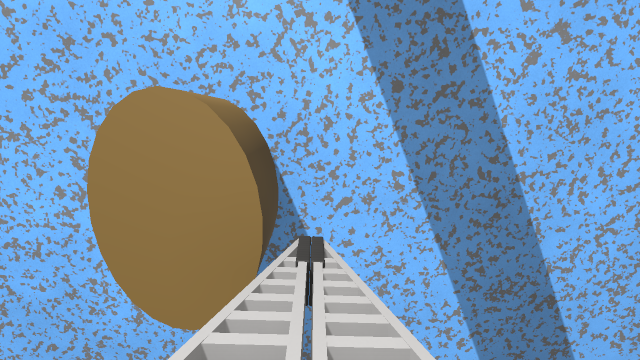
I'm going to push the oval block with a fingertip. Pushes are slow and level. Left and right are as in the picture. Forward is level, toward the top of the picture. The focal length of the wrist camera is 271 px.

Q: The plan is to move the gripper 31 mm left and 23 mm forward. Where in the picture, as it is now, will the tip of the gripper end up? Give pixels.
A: (235, 206)

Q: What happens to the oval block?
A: It slides, and turns counterclockwise by about 15° (seen from above).

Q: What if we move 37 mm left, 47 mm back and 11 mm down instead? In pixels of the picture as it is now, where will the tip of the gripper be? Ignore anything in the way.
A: (241, 327)

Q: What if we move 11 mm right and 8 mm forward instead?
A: (335, 237)
